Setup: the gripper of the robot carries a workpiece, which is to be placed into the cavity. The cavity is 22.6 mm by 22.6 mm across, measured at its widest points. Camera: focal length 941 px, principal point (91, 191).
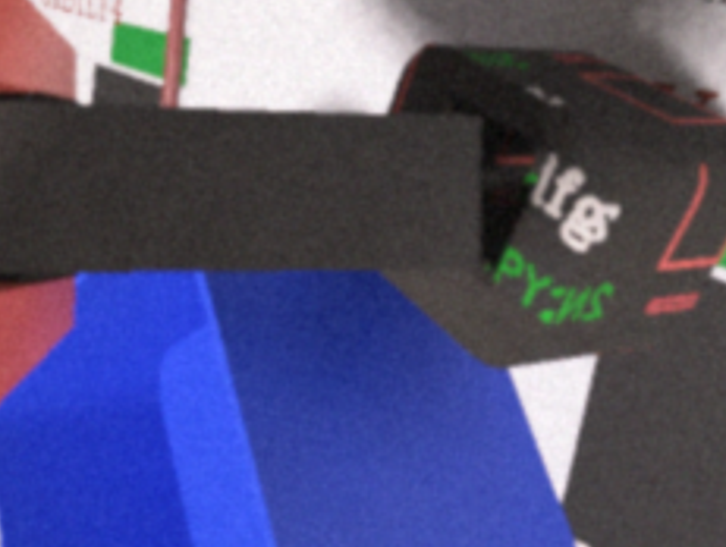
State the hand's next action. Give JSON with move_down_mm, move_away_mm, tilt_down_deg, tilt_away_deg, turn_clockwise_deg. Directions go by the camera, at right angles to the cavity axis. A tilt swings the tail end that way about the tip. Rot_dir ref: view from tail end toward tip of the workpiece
{"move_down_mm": -1.7, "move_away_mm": 10.6, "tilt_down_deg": 3, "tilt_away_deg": -11, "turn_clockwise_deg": 29}
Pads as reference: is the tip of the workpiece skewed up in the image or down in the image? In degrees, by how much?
0°
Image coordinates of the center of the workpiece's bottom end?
(438, 192)
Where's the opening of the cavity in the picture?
(464, 180)
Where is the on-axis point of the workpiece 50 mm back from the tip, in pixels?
(124, 188)
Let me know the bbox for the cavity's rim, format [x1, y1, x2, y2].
[400, 93, 540, 272]
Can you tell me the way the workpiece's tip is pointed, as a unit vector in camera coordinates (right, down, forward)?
[0.97, 0.01, 0.23]
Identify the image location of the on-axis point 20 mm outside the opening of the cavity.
(373, 183)
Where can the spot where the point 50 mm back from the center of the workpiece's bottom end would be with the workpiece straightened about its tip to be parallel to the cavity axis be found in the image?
(151, 204)
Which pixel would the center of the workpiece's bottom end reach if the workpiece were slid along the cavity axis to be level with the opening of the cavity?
(516, 188)
